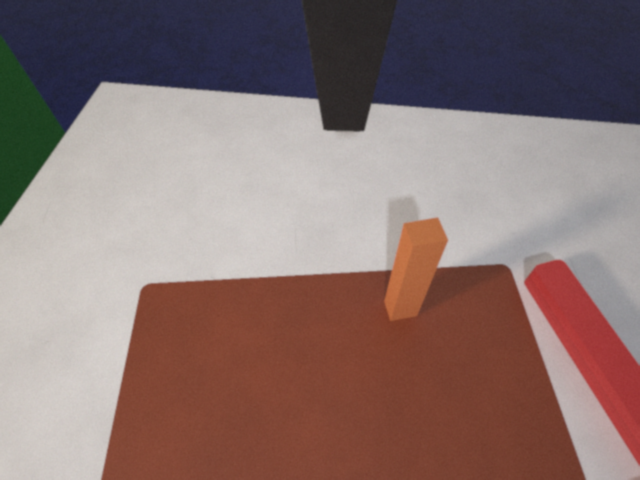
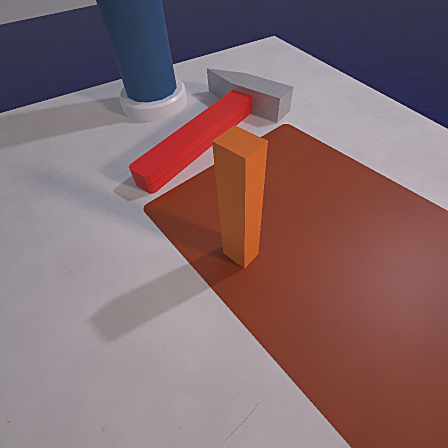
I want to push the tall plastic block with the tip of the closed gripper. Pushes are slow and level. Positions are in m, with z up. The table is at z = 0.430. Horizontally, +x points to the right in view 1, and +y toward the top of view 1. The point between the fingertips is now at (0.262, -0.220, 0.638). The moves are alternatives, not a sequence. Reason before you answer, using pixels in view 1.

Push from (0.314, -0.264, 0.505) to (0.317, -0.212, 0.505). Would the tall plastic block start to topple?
Center of mass: (411, 275)
Path: (420, 329) to (415, 261)
The push is 0.075 m up, and the edge of the base is 0.010 m past the center of mass.
Tipping takes table friction over about 0.1, and most tables have more.
Answer: Yes.

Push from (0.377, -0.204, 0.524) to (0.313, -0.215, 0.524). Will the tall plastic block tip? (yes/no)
Center of mass: (411, 275)
Path: (506, 235) to (414, 249)
The push is 0.094 m up, and the edge of the base is 0.012 m past the center of mass.
Tipping takes table friction over about 0.1, and most tables have more.
Answer: yes
